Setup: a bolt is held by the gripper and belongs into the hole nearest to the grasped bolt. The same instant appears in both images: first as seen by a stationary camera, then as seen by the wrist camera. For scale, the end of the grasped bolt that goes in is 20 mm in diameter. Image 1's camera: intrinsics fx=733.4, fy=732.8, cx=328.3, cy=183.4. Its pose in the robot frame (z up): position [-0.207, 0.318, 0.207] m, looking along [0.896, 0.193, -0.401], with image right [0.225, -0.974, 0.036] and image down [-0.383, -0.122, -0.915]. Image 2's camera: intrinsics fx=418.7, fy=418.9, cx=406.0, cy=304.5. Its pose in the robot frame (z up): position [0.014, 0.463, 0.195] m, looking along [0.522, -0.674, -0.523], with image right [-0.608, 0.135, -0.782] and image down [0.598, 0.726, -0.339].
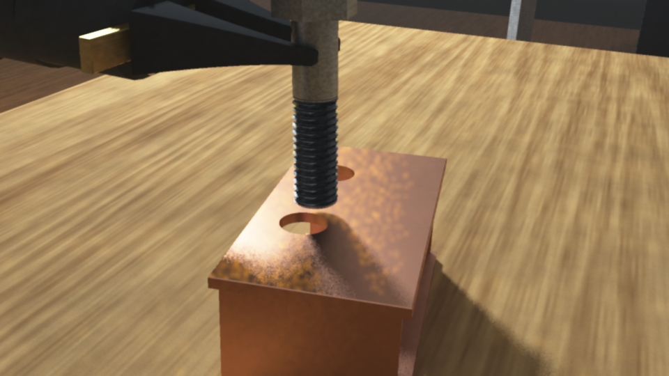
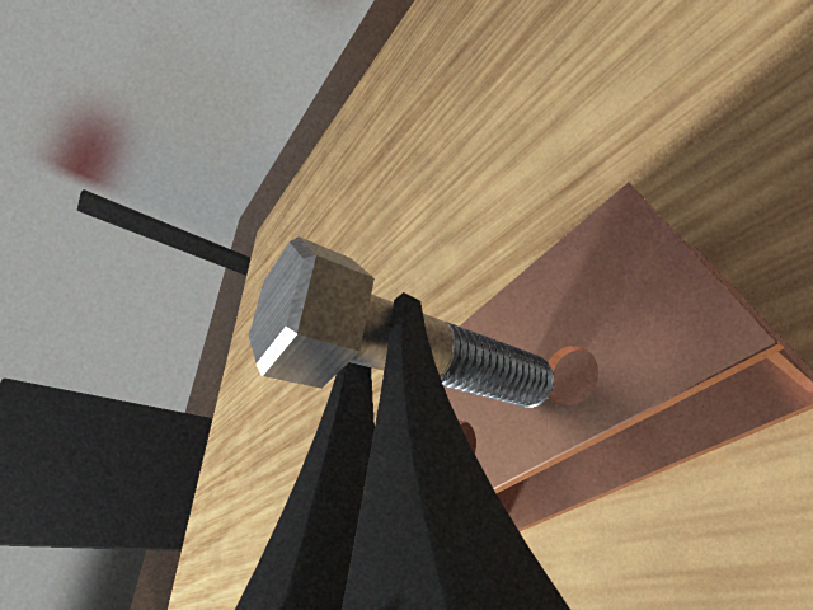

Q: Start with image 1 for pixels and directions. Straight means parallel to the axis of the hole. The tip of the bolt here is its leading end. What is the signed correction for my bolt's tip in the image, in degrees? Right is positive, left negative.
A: -2°

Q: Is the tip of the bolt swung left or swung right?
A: It's swung right.

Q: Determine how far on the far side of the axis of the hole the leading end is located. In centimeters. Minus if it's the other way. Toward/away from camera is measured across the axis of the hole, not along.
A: 1.08

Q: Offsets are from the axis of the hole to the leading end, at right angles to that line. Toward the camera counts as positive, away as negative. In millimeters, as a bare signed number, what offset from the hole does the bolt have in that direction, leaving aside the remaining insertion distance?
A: -10.8

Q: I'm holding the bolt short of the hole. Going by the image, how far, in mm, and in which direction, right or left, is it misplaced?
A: 5.2 mm, right

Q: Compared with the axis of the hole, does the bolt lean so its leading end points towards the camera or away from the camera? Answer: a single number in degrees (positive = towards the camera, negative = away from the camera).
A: 2
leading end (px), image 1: [315, 201]
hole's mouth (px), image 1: [303, 223]
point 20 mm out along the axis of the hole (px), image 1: [304, 181]
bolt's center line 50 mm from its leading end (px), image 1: [315, 92]
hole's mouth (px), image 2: [569, 374]
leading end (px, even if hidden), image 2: [532, 381]
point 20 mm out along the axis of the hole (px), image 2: [534, 359]
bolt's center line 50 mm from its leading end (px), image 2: [429, 349]
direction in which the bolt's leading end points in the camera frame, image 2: [0.79, 0.30, 0.54]
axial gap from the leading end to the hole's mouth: 0.58 cm
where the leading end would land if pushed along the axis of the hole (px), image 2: [541, 385]
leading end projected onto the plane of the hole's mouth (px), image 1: [315, 212]

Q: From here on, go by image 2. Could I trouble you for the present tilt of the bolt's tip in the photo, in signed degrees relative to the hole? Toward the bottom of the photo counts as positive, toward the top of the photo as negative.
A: -3°

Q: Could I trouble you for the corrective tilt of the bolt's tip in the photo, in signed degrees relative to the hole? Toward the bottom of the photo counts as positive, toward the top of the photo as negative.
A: +3°
